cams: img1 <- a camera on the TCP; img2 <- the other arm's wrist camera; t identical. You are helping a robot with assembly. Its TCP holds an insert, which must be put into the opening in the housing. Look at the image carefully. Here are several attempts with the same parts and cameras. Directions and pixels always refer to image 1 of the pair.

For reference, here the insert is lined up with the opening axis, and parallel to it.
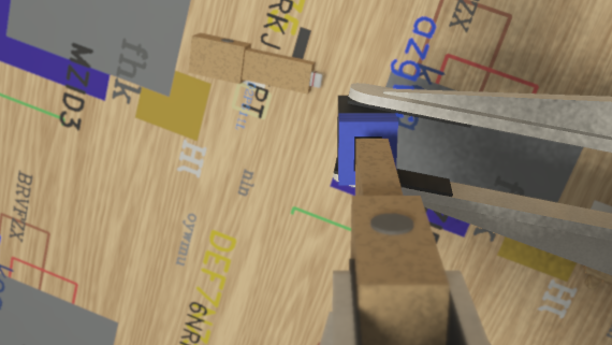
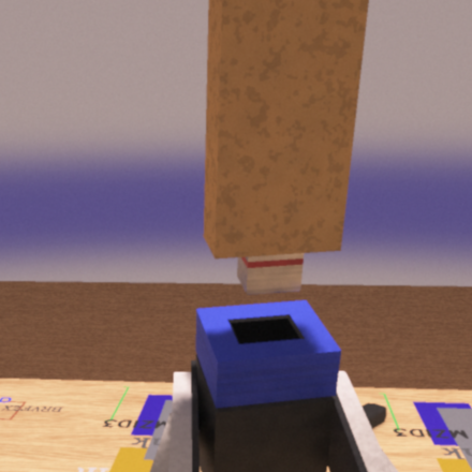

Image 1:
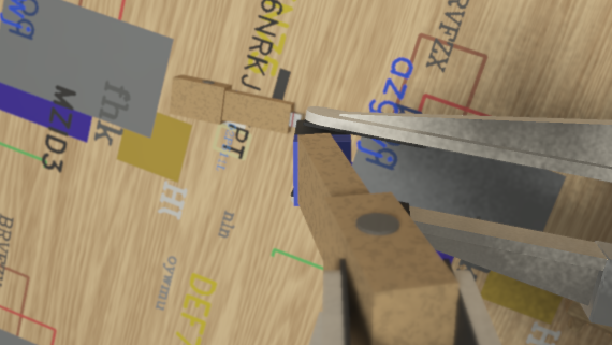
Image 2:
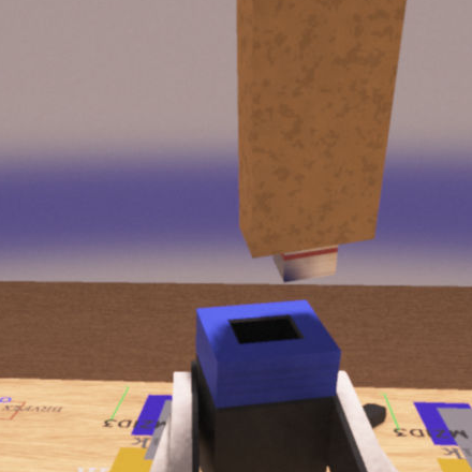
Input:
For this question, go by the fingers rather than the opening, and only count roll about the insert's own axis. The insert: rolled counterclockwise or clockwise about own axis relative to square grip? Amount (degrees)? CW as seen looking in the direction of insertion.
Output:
1° clockwise
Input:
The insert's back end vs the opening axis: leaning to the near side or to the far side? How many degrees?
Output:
6° to the far side
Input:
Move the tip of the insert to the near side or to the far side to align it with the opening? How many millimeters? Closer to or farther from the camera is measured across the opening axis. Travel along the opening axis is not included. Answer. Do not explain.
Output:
5.4 mm to the far side
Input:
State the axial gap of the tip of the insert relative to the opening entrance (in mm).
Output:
6.8
